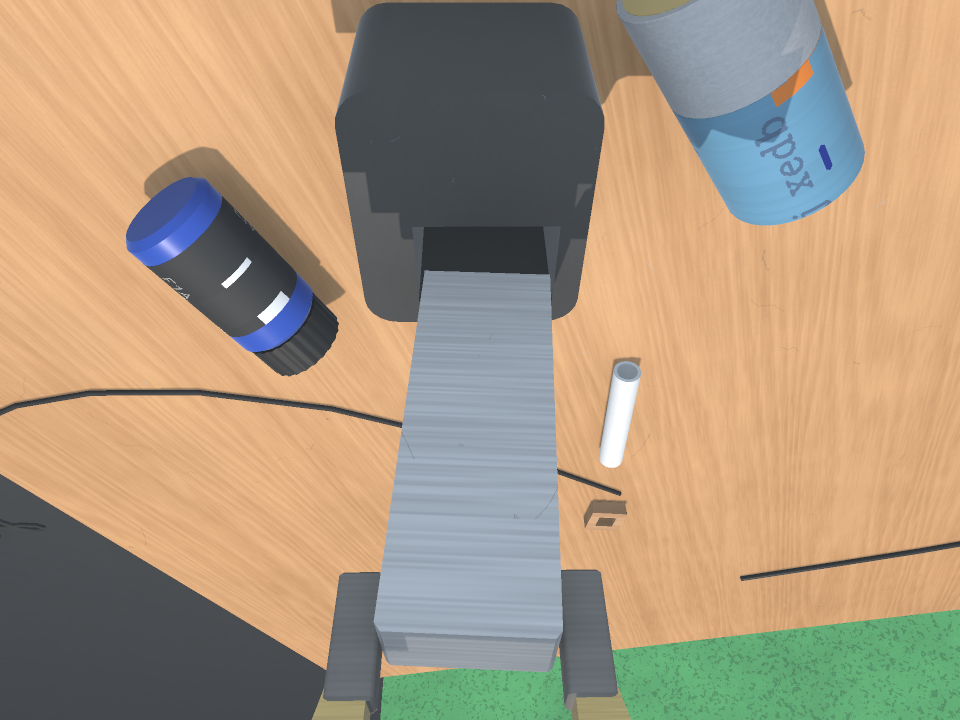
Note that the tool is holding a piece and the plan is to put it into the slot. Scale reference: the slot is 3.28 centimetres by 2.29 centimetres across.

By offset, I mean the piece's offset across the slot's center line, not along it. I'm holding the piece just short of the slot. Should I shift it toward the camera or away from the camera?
I should shift it toward the camera.
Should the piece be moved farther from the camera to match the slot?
No
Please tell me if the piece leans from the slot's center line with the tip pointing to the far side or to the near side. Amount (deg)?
0.0°
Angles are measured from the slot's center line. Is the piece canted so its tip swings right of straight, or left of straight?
Right
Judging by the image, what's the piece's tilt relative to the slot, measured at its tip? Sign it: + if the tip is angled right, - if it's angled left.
3.2°
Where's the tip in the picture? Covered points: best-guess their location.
[486, 298]
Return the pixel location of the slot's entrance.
[486, 265]
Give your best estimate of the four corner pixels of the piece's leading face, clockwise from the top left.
[429, 271], [545, 274], [540, 324], [433, 321]
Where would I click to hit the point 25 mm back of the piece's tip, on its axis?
[482, 381]
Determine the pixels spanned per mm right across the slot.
4.3
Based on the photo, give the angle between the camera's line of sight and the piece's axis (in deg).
44.1°
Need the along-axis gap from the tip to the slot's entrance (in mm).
5.0 mm
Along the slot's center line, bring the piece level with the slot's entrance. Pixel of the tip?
[486, 284]
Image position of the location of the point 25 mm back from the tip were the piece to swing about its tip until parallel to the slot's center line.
[489, 381]
